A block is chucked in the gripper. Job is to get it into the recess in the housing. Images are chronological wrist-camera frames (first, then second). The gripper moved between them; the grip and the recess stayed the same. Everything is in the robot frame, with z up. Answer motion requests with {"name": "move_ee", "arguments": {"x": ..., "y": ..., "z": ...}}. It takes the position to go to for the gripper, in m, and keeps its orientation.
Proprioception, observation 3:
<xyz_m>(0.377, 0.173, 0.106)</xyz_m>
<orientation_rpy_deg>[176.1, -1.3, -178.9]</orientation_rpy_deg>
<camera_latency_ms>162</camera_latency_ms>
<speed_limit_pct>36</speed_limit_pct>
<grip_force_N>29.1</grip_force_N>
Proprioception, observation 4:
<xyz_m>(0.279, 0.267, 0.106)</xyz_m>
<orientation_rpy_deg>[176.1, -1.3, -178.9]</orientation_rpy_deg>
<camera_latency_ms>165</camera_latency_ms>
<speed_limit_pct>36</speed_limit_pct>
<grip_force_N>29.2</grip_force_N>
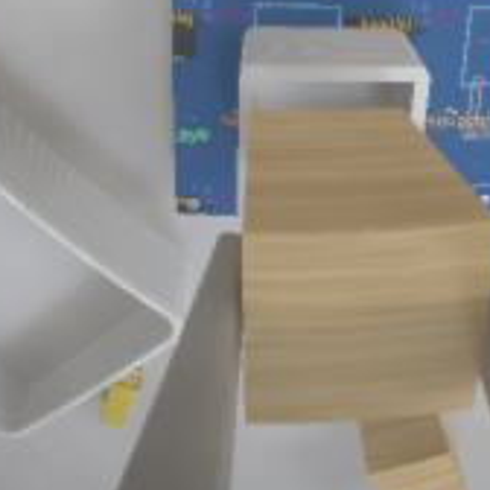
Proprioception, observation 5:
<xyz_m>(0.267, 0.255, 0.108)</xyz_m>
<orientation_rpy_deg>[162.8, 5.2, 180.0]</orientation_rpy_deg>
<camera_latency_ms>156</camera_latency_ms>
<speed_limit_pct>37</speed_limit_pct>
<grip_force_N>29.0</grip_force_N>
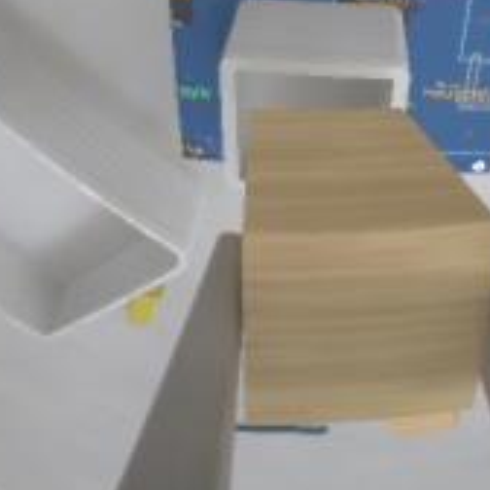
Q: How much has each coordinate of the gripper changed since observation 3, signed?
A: (-0.110, 0.082, 0.002)
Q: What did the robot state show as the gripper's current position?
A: (0.267, 0.255, 0.108)
